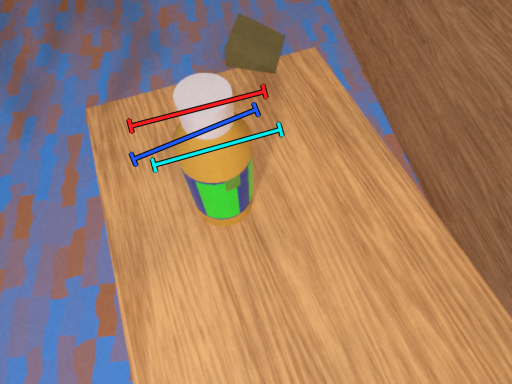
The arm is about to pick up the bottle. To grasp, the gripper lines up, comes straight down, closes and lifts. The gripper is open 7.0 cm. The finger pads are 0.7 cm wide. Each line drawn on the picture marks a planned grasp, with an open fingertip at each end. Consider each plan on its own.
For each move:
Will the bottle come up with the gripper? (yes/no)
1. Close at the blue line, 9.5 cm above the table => yes
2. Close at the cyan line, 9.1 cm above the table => no
